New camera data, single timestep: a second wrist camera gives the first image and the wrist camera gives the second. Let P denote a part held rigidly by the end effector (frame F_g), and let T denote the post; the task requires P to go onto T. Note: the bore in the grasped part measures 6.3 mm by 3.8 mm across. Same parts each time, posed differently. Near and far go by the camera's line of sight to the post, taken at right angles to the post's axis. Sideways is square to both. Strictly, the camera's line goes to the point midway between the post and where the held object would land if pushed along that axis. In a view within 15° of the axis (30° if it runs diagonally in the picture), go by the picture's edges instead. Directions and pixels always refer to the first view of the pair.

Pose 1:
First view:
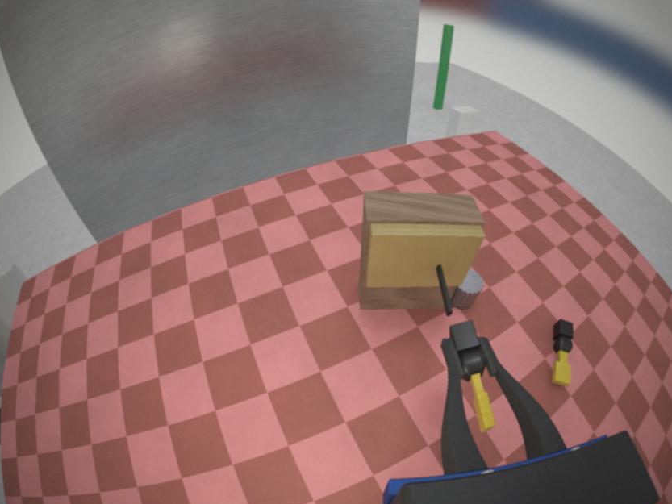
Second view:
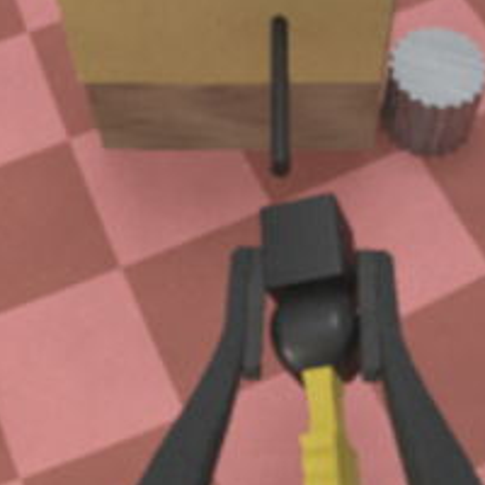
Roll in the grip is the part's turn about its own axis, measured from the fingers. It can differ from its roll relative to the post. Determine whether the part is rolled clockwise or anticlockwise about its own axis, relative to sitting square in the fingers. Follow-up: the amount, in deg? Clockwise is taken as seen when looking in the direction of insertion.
17.1° anticlockwise

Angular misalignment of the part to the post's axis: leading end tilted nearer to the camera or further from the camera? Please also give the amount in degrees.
1.4° further

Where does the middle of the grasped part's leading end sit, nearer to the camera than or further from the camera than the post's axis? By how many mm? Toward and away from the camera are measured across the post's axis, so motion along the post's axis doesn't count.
1.9 mm further

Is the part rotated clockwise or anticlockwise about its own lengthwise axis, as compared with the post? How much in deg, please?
16.9° anticlockwise

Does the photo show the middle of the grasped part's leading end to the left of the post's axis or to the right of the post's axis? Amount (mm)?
3.8 mm right
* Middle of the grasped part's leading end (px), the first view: x=460, y=329
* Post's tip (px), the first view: x=449, y=313
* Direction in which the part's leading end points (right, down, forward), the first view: [-0.06, -0.73, 0.68]

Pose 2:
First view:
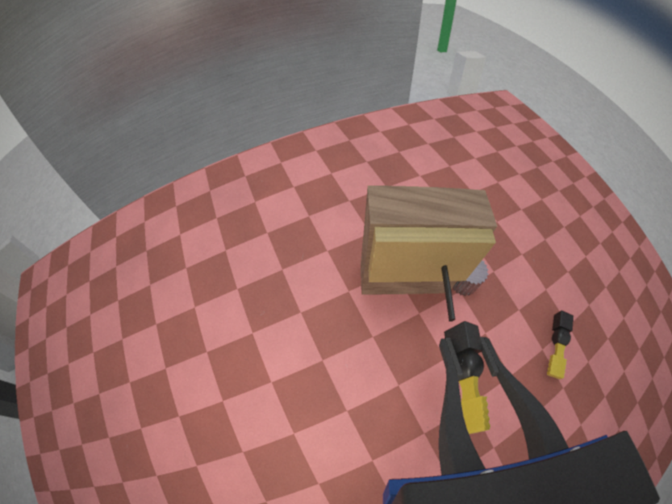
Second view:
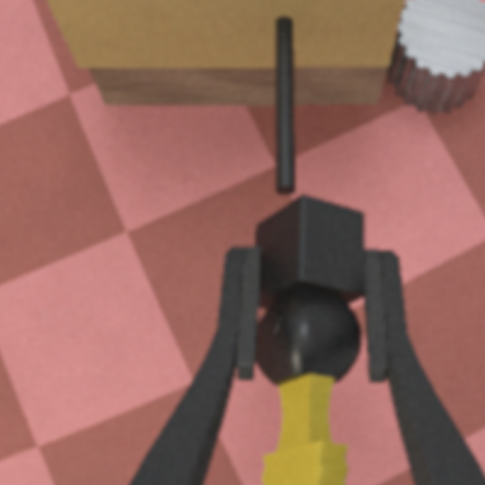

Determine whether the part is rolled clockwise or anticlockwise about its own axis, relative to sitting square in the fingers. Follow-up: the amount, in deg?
31.3° clockwise

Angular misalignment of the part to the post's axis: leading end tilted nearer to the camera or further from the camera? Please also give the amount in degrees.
10.1° further

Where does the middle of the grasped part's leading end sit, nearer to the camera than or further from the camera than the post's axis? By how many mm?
0.1 mm nearer

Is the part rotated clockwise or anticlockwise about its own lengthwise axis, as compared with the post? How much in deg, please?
31.3° clockwise

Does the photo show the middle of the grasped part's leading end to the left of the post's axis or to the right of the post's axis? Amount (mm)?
4.0 mm right
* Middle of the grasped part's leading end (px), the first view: x=461, y=328
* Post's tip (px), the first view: x=452, y=320
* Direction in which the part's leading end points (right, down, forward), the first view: [0.04, -0.79, 0.61]
